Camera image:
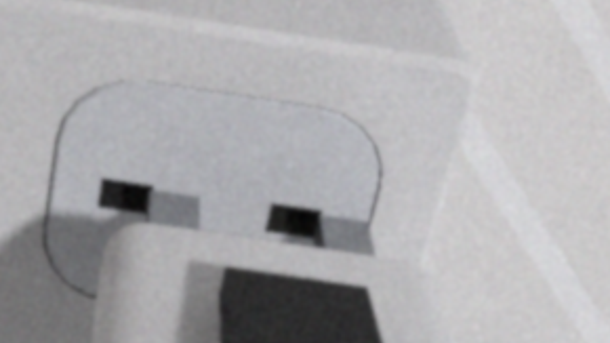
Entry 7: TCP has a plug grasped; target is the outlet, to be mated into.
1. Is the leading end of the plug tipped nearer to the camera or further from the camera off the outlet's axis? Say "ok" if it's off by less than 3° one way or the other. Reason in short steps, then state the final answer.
If it were straight, the plug would be seen about 32° from end-on
It's seen about 32° from end-on
Its tail end leans 32 - 32 = 0°
=> ok

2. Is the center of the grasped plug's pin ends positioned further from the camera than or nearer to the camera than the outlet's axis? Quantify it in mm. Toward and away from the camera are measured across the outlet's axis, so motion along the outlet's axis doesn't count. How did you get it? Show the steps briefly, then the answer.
Leading end at (256, 217), outlet at (209, 208)
Gap along the axis ≈ 0.2 mm
Pushed straight in, it lands at (256, 216)
Its miss has a component of 10.0 px further from the camera
Scale that way ≈ 6.64 px/mm
Offset = 10.0 / 6.64 = 1.5 mm
=> 1.5 mm further

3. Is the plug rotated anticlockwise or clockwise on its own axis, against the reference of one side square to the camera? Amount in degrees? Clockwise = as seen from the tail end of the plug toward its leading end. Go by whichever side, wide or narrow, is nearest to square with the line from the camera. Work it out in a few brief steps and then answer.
Across its leading end, its midline runs from (148, 201) to (364, 232)
Square to the camera, that would run from (147, 225) to (366, 208)
So it's rolled about 15° clockwise
=> 15° clockwise
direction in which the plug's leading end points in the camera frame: [0.02, -0.45, 0.89]
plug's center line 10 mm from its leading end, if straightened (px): (260, 259)
